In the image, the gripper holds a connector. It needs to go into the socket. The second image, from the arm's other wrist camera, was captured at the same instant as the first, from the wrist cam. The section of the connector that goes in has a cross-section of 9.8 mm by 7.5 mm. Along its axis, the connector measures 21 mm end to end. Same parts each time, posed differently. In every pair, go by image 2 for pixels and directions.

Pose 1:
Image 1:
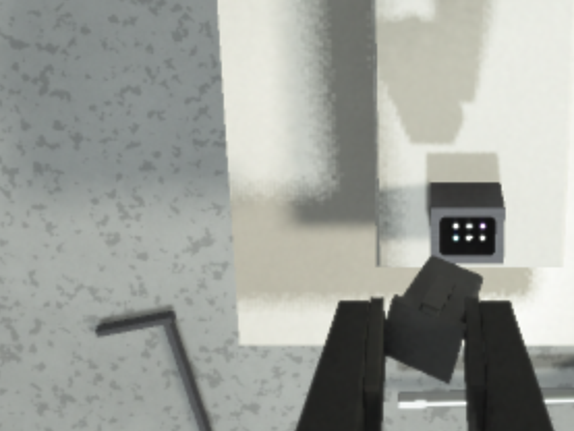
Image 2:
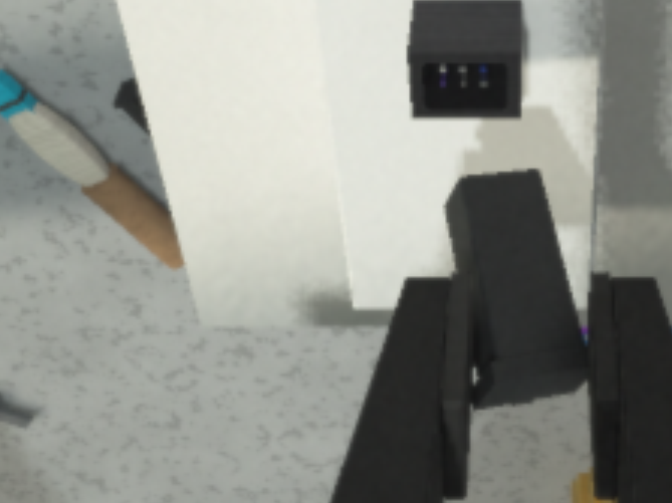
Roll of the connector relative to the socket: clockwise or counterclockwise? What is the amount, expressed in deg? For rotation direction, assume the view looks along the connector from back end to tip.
15.6 deg clockwise
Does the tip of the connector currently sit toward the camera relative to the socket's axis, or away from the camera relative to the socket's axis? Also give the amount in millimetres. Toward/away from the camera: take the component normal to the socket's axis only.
0.0 mm
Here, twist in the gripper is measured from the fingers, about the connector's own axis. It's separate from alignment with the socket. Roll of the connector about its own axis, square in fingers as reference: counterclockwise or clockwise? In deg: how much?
17.5 deg clockwise

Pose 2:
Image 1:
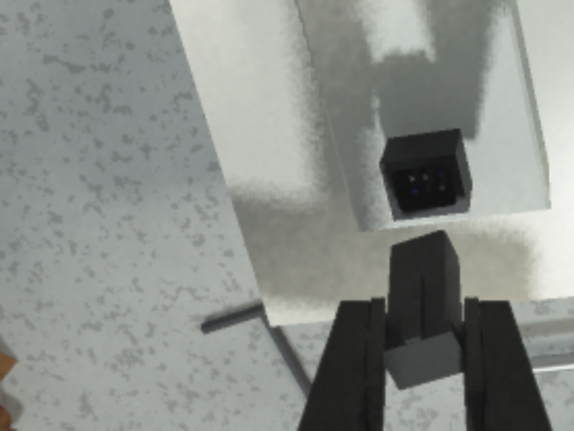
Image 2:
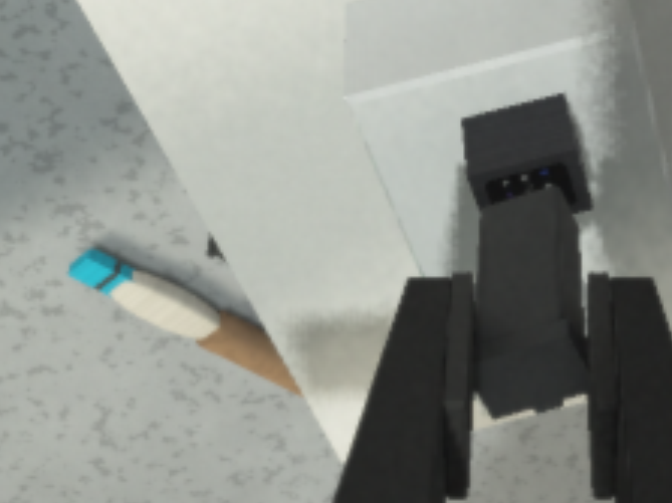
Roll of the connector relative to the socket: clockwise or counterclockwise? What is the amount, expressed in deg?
9.3 deg counterclockwise
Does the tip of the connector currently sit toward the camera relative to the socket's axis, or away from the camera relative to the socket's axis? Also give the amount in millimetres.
6.6 mm toward
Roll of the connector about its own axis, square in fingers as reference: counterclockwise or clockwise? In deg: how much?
22.2 deg counterclockwise

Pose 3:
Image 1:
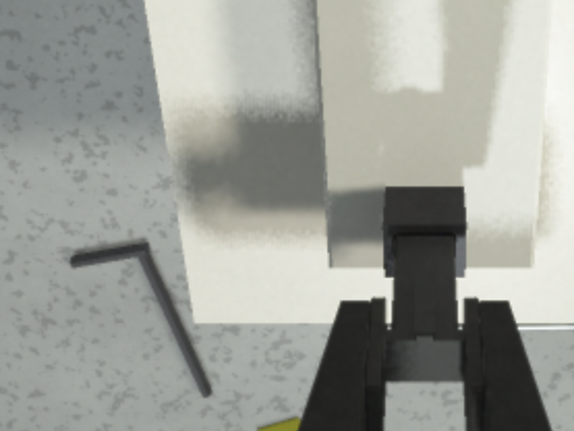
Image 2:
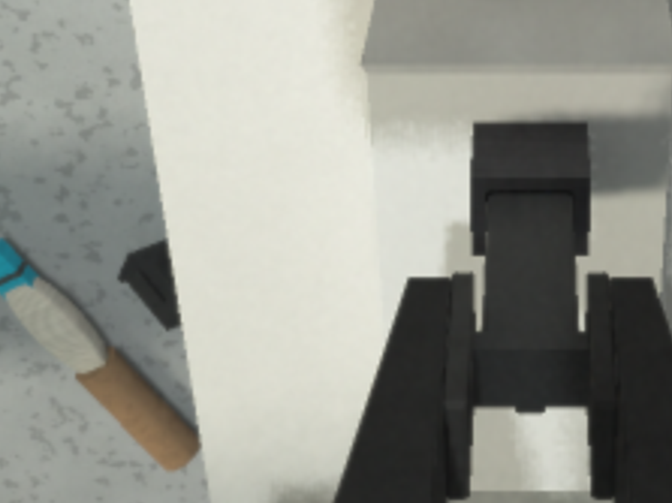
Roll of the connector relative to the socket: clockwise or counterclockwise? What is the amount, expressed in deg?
0.0 deg
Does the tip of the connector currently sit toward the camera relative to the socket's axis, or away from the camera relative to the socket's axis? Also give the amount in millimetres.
0.0 mm
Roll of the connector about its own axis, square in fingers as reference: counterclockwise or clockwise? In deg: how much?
0.0 deg

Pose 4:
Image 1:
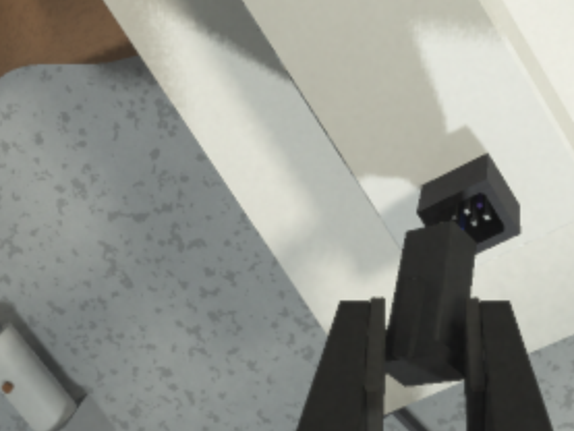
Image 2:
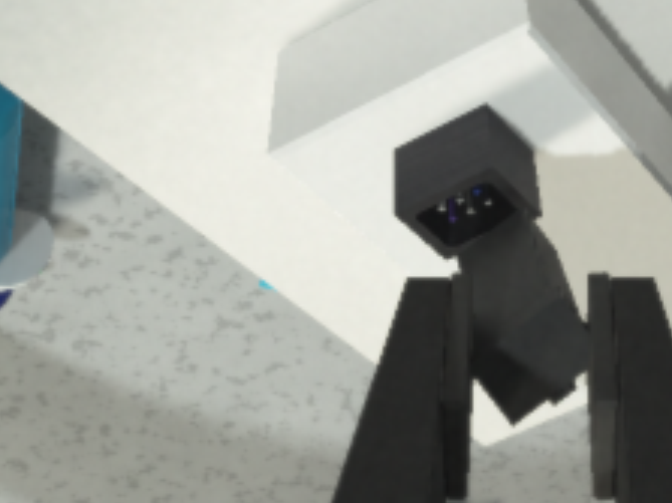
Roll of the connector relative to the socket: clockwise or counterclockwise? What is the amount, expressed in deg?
0.3 deg counterclockwise
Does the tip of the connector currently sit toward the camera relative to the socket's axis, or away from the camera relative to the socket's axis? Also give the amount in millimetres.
0.7 mm away
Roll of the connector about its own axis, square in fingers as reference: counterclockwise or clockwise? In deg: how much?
34.6 deg counterclockwise
